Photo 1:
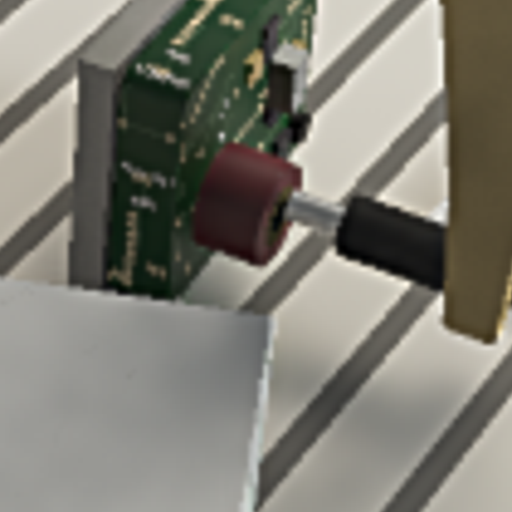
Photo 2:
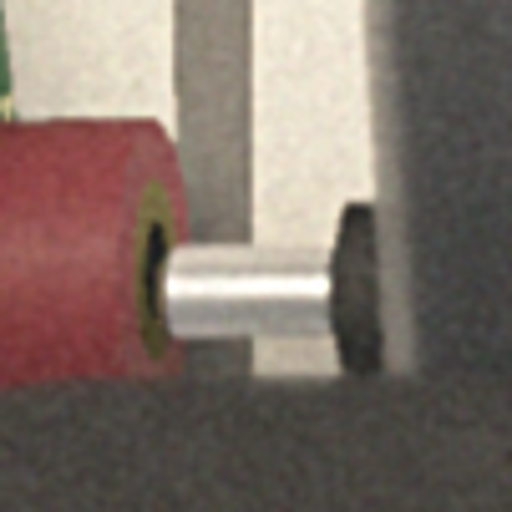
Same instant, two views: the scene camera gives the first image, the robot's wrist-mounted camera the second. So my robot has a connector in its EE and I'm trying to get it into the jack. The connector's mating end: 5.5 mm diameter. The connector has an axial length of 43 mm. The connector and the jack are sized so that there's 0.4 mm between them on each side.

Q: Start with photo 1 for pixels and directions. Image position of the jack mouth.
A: x=279, y=216
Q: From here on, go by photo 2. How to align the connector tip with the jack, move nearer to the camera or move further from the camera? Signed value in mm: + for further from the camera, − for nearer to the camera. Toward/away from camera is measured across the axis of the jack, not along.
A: 3.1
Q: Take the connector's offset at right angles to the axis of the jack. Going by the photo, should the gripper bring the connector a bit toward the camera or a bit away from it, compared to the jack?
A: A bit away from the camera, 3.1 mm.
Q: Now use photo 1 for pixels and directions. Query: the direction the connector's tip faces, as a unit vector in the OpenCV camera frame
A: [-0.87, -0.31, 0.39]
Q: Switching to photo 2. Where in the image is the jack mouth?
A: x=156, y=270
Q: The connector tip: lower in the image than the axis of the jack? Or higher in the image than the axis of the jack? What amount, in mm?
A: lower, 1.3 mm
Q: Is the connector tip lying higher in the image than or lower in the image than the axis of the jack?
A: lower
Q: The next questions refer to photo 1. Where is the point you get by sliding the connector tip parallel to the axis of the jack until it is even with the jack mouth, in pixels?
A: x=281, y=201
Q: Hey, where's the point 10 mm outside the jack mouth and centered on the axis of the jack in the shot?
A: x=333, y=236
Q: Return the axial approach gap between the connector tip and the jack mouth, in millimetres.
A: 1.2 mm
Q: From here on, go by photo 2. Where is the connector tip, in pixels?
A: x=164, y=292
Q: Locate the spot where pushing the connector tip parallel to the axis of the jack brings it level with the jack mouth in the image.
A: x=143, y=292
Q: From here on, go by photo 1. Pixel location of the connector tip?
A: x=287, y=203
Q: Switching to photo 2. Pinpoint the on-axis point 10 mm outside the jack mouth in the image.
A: x=320, y=268
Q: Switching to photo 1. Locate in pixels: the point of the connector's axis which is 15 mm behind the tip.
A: x=369, y=232
